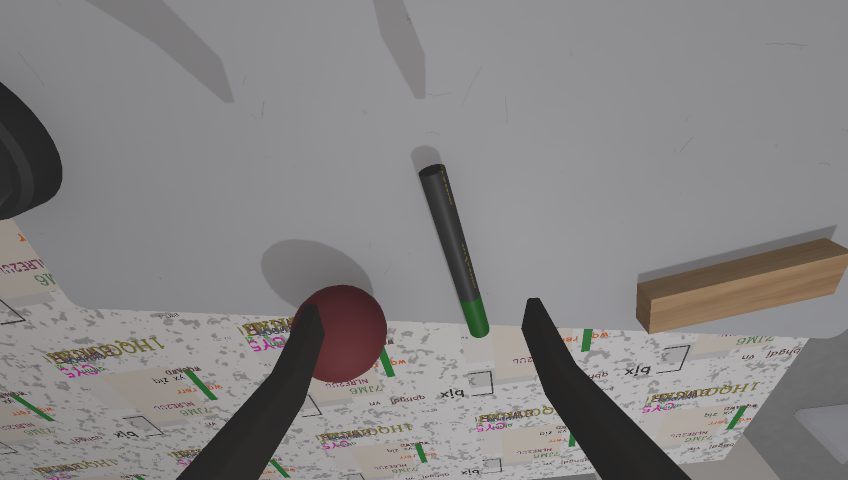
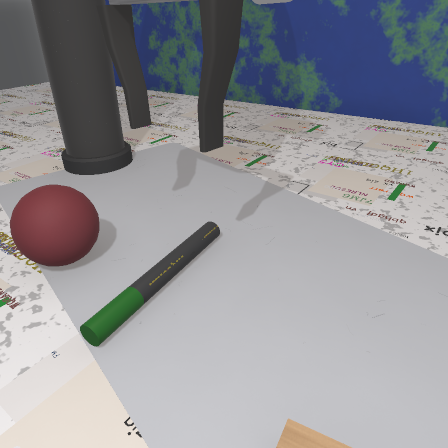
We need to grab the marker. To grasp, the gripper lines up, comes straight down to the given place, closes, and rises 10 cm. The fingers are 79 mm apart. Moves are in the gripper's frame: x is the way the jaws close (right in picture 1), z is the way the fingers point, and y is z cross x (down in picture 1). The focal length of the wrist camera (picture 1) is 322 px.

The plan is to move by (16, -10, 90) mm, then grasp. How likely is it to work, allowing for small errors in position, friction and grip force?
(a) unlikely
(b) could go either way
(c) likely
c

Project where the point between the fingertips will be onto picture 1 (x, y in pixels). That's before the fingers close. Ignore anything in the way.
(445, 195)

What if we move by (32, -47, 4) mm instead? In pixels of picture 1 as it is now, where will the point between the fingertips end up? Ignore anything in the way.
(518, 202)

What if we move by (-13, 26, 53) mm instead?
(399, 282)

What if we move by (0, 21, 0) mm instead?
(423, 352)

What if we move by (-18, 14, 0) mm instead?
(379, 342)
